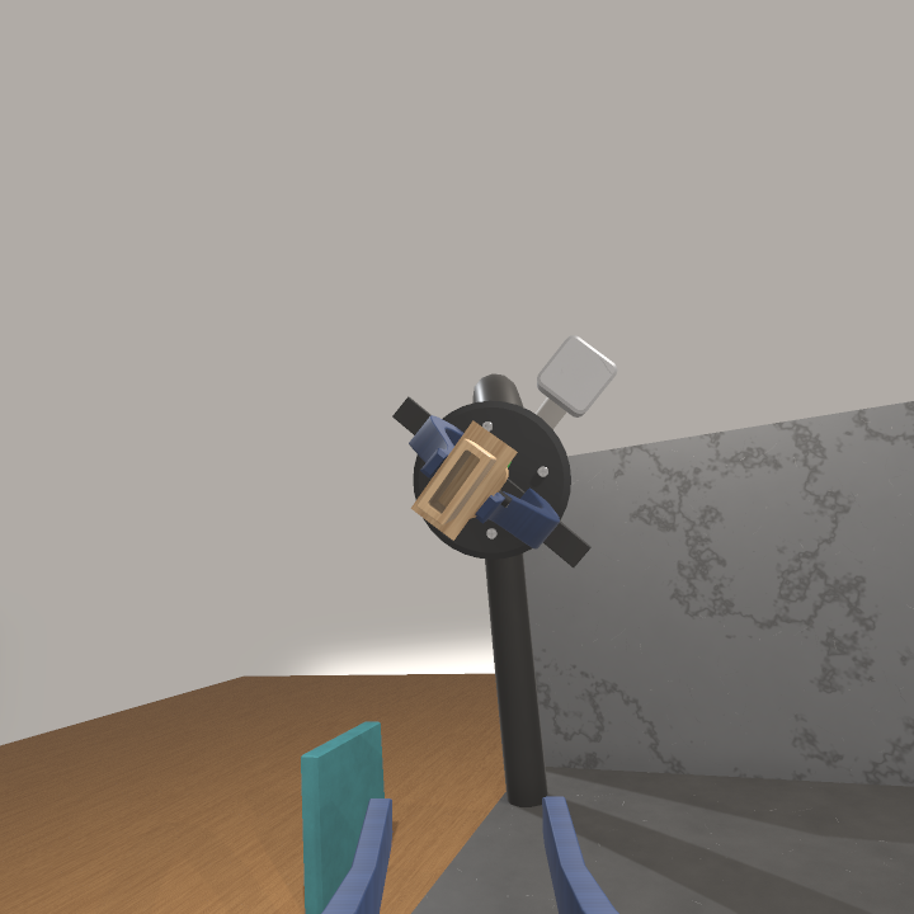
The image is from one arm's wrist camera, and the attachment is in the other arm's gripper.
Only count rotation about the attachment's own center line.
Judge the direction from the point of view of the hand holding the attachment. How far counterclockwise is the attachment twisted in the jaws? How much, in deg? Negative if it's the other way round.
-4
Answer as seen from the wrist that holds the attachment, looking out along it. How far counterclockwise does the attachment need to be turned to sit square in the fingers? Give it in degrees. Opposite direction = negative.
+4
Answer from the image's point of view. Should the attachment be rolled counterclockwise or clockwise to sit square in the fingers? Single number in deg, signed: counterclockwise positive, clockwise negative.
-4
